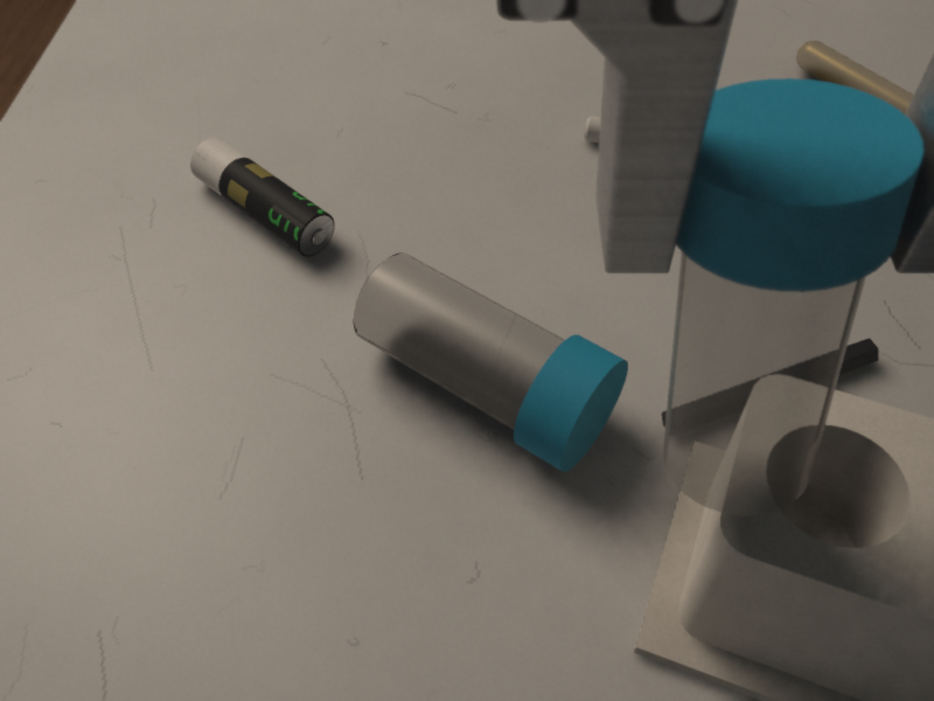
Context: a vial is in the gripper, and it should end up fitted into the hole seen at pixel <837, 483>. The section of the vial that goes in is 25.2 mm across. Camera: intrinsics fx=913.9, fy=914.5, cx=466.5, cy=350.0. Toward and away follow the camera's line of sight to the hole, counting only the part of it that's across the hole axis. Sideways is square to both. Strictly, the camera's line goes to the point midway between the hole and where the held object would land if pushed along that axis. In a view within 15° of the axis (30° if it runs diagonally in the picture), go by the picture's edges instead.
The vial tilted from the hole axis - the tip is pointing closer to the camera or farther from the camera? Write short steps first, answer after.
Tip at (735, 460)
50 mm back along its center line: (777, 231)
If it were straight, that would be at (823, 266)
The difference has a component of 17.8 px farther from the camera
At about 5.23 px/mm, that's 17.8 / 5.23 = 3.4 mm
Its back end leans asin(3.4 / 50) = 4° that way, so its tip points closer to the camera
Answer: Closer
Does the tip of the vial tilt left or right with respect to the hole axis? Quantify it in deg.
Right, 9°
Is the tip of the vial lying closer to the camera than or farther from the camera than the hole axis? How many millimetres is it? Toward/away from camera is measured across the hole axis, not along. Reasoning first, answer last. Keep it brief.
Tip at (735, 460), hole at (837, 483)
Gap along the axis ≈ 11.3 mm
Pushed straight in, it lands at (721, 491)
Its miss has a component of 62.1 px closer to the camera
Scale that way ≈ 4.44 px/mm
Offset = 62.1 / 4.44 = 14.0 mm
Answer: Closer, 14.0 mm
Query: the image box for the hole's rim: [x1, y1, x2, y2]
[766, 424, 910, 547]
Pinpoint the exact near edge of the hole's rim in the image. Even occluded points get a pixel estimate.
(810, 536)
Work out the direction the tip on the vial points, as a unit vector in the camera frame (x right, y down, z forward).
[0.09, 0.72, 0.69]
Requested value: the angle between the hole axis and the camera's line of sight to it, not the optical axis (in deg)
36°
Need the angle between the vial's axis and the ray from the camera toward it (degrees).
40°
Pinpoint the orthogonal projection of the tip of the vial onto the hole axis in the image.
(857, 451)
